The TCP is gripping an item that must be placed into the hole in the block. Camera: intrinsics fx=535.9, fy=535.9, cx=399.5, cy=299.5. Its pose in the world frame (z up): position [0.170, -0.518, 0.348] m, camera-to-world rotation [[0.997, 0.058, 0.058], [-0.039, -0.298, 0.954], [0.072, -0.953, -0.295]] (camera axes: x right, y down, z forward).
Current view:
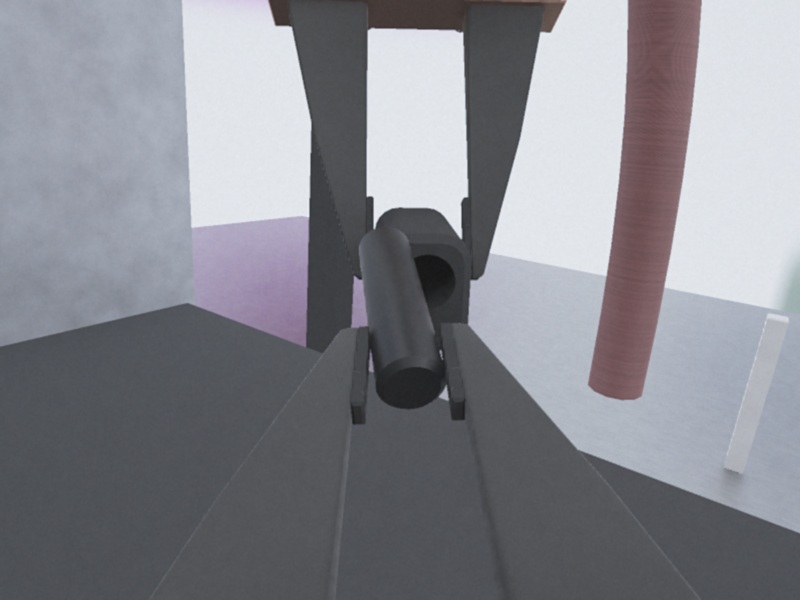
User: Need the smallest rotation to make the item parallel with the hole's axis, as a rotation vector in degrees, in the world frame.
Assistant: [-16, 0, -6]
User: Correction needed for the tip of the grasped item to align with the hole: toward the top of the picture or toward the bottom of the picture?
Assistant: down
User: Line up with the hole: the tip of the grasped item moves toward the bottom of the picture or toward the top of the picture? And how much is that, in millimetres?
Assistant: down, 10.5 mm
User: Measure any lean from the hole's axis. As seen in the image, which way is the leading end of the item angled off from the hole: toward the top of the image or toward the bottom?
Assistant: top
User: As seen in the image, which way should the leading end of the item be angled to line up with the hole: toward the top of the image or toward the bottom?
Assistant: bottom
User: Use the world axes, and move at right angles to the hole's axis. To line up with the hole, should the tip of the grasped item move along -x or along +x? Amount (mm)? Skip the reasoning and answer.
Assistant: +x, 12.7 mm
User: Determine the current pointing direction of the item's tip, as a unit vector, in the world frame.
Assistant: [-0.11, 0.95, 0.29]
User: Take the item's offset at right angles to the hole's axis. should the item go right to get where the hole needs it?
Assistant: yes
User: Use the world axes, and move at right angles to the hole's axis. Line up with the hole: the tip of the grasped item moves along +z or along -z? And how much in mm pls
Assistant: -z, 9.6 mm
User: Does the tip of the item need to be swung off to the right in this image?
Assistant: Yes.
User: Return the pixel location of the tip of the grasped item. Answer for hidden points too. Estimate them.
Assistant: (383, 247)
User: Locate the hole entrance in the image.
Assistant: (427, 282)
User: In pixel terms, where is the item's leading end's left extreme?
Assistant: (363, 248)
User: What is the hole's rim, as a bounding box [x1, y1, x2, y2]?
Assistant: [399, 254, 455, 308]
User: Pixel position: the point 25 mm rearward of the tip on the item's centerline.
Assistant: (394, 299)
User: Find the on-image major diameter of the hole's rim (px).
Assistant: 57 px
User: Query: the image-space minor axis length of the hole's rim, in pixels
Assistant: 54 px
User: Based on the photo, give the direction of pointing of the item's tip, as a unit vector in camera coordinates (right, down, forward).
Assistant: [-0.12, -0.57, 0.81]
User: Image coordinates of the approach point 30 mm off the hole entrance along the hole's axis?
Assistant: (438, 319)
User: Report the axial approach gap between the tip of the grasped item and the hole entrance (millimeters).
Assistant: 1.8 mm
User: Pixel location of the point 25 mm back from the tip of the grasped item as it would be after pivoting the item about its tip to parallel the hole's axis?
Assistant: (384, 271)
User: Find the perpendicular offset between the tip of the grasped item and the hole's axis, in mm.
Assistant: 15.9 mm
